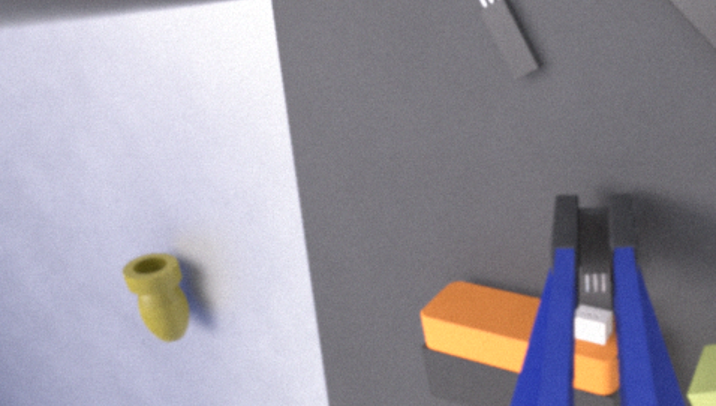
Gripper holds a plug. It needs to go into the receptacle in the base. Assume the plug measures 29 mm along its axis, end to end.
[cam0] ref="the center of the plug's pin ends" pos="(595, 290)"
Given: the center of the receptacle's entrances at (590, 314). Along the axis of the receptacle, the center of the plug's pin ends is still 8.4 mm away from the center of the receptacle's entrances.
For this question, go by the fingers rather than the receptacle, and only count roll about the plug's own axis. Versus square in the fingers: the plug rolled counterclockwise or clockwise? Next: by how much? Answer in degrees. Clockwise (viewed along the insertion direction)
Can't tell exactly from this view: probably between 25° clockwise and 7° counterclockwise. I'd look again from closer, or from another side.

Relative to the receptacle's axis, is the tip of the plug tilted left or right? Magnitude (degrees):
0°

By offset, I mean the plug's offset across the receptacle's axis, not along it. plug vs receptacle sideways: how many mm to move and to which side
1.8 mm, left

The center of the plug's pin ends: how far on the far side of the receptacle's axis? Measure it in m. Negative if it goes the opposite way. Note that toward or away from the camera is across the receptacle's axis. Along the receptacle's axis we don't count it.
0.0011

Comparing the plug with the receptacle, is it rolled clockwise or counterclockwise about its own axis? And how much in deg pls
Hard to tell from this view: somewhere between 4° counterclockwise and 36° counterclockwise. A closer look or another angle would help.

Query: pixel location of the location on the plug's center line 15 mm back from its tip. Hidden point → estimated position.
(594, 249)

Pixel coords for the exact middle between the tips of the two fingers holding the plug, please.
(593, 223)

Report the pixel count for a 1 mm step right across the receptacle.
3.1

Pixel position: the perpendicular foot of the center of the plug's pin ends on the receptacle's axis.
(589, 292)

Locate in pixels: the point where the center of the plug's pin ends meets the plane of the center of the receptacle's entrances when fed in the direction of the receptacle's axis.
(596, 311)
